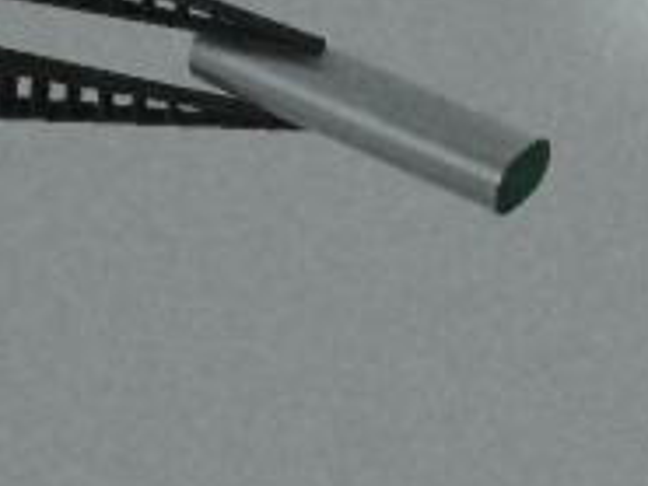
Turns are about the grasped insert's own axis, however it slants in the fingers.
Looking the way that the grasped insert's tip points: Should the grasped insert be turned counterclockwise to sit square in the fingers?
yes
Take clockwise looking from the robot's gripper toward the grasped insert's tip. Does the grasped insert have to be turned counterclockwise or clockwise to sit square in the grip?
counterclockwise
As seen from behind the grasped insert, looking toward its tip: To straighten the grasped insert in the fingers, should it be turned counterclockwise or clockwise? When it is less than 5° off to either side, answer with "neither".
counterclockwise
